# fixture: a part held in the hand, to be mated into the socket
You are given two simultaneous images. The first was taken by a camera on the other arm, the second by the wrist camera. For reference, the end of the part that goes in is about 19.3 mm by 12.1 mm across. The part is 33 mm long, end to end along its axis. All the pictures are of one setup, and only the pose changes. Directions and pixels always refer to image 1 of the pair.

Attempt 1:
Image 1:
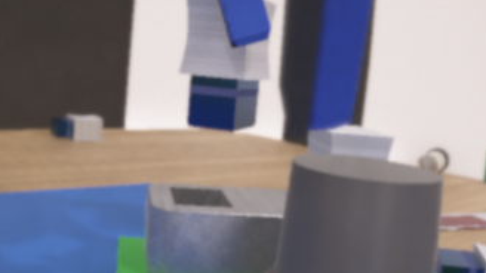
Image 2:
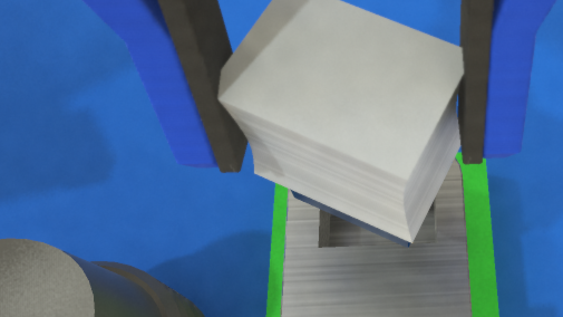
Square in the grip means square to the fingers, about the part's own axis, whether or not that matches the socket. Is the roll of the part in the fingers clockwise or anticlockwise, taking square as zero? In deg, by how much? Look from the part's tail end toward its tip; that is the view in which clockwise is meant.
27 deg clockwise
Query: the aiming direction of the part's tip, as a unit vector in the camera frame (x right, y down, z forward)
[-0.09, 0.99, 0.13]

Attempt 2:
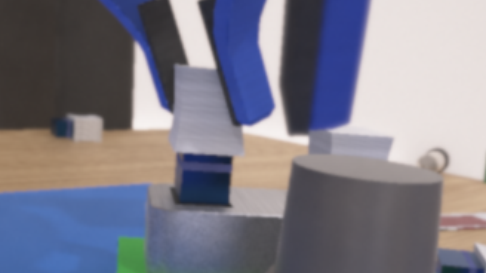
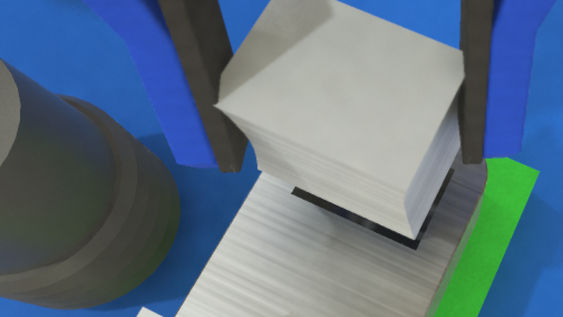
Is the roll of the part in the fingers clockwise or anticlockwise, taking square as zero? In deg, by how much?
27 deg clockwise
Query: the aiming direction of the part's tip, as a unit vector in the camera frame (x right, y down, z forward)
[-0.09, 0.99, 0.13]

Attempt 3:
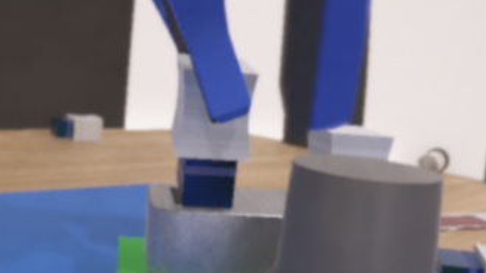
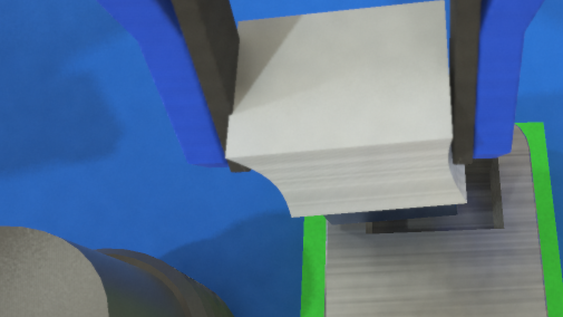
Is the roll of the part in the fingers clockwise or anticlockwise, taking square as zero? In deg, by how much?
0 deg
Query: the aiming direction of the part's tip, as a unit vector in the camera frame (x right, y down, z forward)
[-0.10, 0.96, 0.26]
